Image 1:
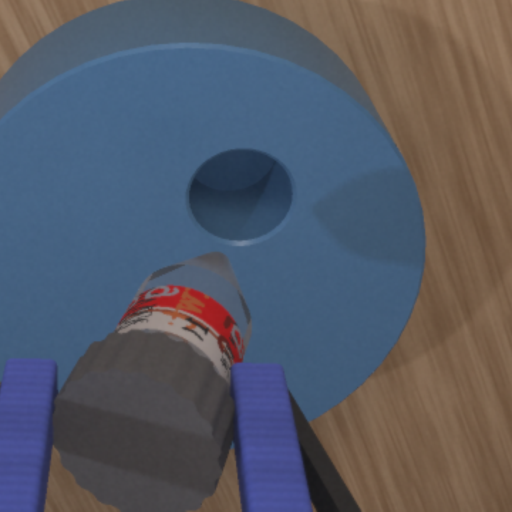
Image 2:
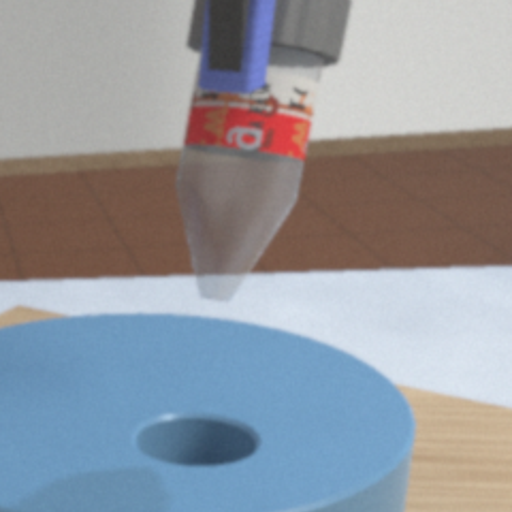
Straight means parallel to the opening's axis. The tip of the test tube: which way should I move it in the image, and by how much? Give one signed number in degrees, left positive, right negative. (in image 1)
18°
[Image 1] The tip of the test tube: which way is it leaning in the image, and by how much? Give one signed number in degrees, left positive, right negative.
-18°
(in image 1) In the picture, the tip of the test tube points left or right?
right
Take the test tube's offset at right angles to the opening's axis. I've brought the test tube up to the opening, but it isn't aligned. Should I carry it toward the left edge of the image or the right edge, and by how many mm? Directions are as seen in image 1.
The right edge, 6.1 mm
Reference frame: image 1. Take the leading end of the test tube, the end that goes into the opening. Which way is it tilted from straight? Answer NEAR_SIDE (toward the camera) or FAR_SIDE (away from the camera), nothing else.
FAR_SIDE
